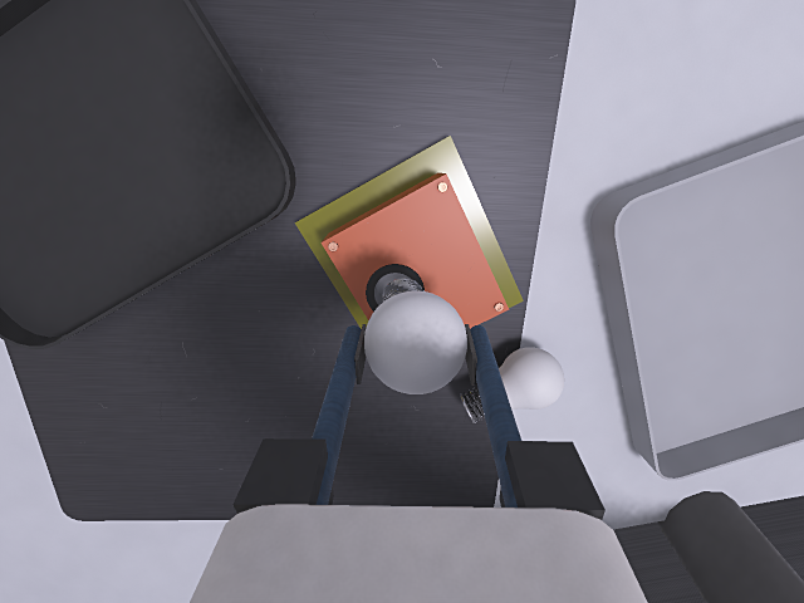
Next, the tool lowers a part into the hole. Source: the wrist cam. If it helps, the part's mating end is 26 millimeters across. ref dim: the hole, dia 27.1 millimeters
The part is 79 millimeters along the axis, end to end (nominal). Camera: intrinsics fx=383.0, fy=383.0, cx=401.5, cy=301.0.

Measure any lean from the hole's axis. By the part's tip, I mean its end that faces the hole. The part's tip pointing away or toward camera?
toward

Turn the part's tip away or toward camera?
away

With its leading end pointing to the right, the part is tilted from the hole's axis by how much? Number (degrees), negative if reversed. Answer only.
-3

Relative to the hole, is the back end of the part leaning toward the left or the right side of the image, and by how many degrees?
Toward the right side, 3 degrees

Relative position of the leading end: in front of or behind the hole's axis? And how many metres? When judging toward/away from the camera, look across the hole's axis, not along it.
In front, 0.0031 m

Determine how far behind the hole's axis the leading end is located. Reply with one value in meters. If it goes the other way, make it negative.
-0.0031
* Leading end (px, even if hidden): (402, 297)
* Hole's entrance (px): (395, 293)
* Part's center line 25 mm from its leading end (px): (407, 314)
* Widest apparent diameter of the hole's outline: 42 px
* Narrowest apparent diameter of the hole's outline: 40 px
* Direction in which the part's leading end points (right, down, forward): [-0.10, -0.38, 0.92]

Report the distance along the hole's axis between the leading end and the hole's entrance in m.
Can't tell exactly from this far: roughly 0.0090 to 0.0340 m. A closer look would settle it.
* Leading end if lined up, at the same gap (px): (396, 303)
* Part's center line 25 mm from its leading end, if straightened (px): (404, 313)
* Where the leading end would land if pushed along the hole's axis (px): (401, 287)
